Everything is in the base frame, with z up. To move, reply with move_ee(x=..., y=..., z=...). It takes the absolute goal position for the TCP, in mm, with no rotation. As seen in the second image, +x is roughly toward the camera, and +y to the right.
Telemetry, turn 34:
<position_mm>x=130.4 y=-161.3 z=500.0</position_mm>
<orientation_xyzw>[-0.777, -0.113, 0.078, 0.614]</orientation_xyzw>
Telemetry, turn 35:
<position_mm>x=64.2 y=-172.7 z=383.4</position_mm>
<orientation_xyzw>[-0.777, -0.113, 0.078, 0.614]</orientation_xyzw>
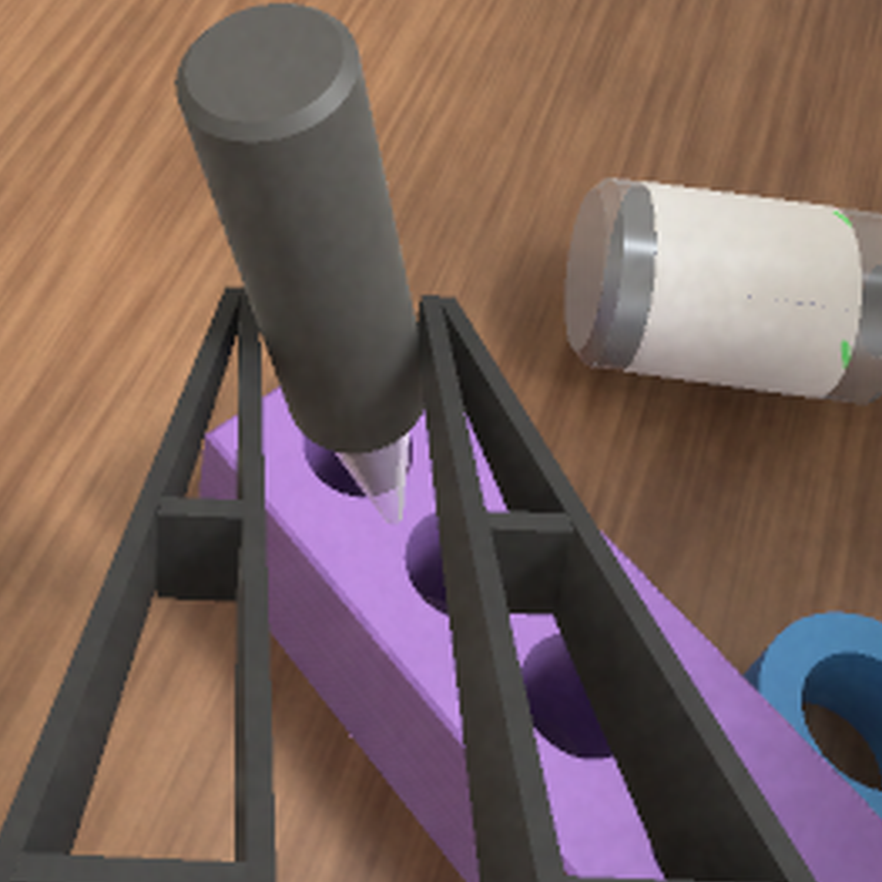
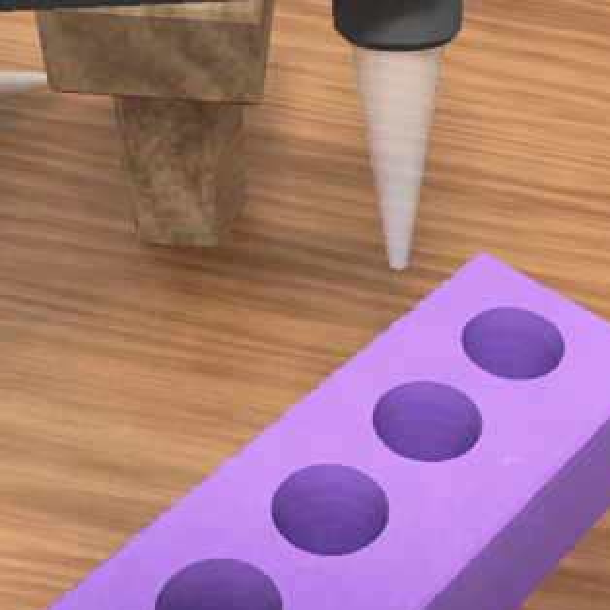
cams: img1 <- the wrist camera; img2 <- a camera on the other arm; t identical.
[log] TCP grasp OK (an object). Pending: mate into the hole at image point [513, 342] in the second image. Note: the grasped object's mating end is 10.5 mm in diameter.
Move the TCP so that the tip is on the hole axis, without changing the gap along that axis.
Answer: move_ee(x=58.6, y=-156.4, z=383.4)
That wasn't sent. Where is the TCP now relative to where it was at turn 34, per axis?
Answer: x=-66.2 y=-11.4 z=-116.6
